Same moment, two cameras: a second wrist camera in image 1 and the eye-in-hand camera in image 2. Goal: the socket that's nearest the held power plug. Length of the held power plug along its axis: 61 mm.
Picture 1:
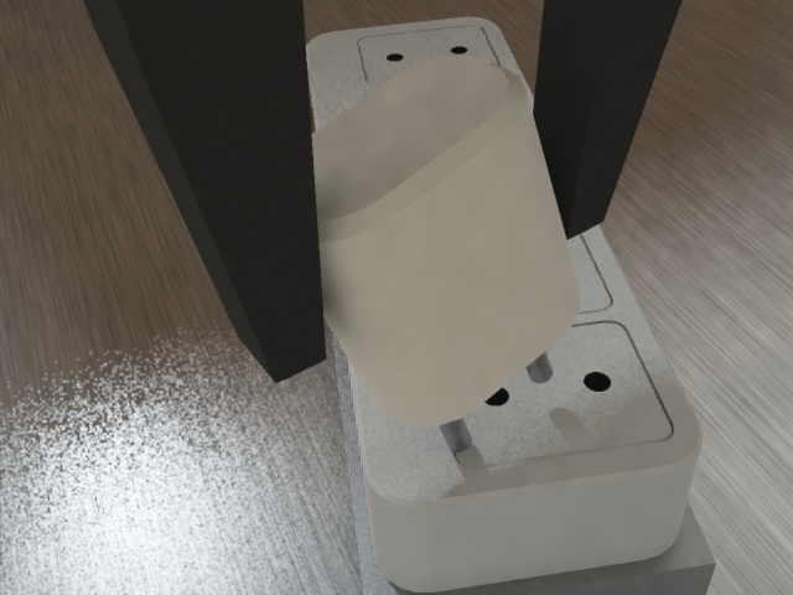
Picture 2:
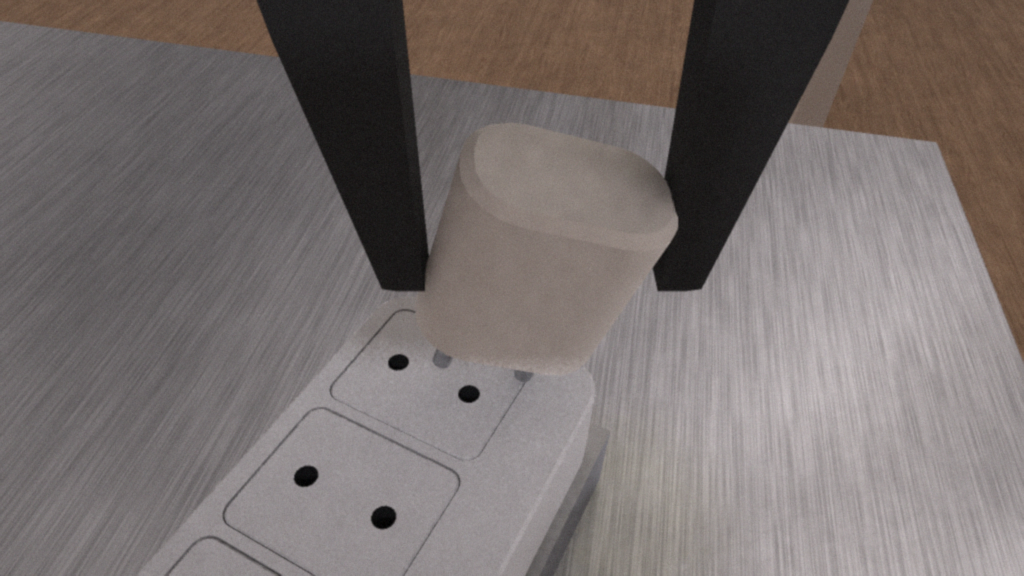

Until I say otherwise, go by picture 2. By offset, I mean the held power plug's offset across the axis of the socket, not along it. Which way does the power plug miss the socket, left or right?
right
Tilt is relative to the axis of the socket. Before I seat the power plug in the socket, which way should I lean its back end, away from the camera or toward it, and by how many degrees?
Away from the camera, by 8 degrees.
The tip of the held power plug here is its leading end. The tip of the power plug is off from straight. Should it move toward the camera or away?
toward
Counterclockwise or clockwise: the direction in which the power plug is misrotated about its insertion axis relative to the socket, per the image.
counterclockwise
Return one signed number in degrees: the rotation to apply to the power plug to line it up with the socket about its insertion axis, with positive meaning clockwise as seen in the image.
27
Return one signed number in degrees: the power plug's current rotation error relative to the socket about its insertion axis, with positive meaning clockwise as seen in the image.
-27
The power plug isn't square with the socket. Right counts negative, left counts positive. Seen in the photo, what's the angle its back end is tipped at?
-14°
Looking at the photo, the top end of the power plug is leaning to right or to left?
right
